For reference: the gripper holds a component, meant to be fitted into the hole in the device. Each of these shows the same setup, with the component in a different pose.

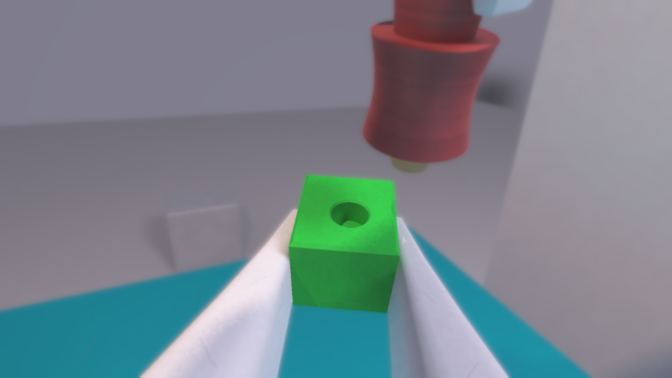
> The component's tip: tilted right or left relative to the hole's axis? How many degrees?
right, 1 degree
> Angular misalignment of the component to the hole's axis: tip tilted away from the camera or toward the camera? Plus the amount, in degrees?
0 degrees
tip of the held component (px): (409, 162)
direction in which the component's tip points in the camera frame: [-0.03, 0.79, 0.61]

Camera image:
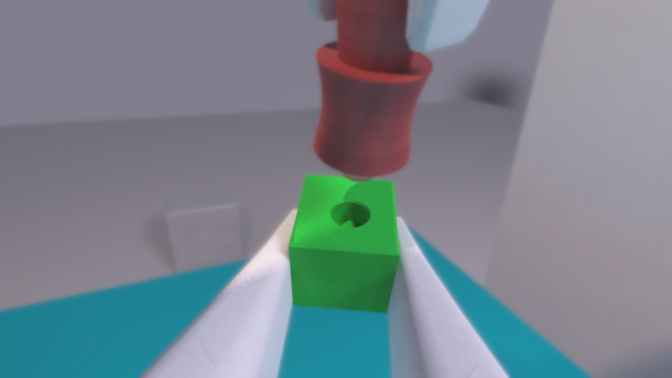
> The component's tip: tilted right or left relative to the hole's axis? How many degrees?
left, 2 degrees
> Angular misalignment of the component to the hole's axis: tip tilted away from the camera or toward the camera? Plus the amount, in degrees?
away, 2 degrees
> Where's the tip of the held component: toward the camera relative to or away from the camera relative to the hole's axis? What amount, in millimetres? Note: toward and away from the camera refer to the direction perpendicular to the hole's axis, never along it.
away, 1.5 mm
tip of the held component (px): (358, 171)
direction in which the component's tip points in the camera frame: [-0.07, 0.76, 0.65]

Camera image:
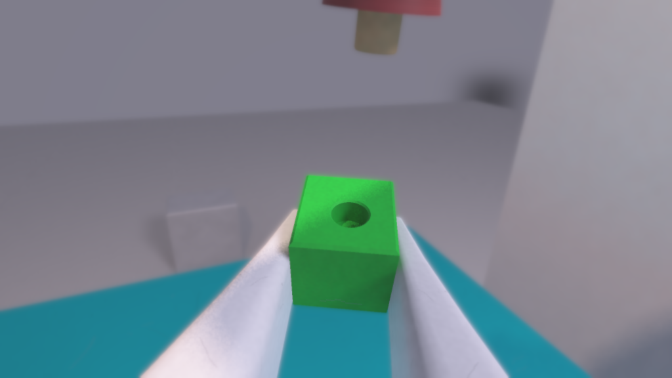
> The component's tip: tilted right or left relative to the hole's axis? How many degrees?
left, 2 degrees
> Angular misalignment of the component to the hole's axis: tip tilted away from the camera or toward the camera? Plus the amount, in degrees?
toward, 8 degrees
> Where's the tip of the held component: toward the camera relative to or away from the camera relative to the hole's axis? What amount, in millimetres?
away, 3.0 mm
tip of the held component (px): (375, 51)
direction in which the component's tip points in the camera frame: [-0.08, 0.86, 0.50]

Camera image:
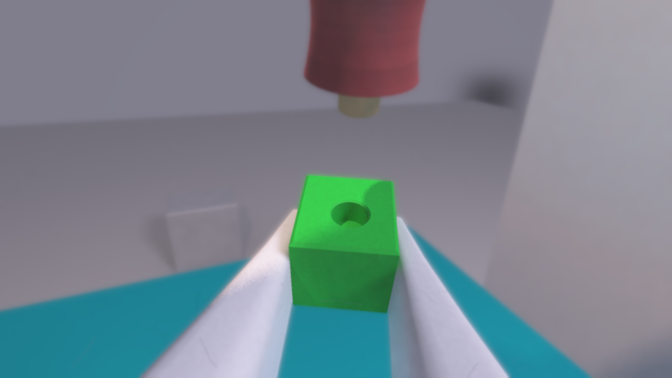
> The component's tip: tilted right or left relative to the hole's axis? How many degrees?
0 degrees
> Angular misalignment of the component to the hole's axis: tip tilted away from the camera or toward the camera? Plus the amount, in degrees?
0 degrees
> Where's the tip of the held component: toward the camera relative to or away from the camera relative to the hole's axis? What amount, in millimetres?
0.0 mm
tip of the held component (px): (358, 109)
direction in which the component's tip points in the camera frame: [-0.03, 0.78, 0.62]
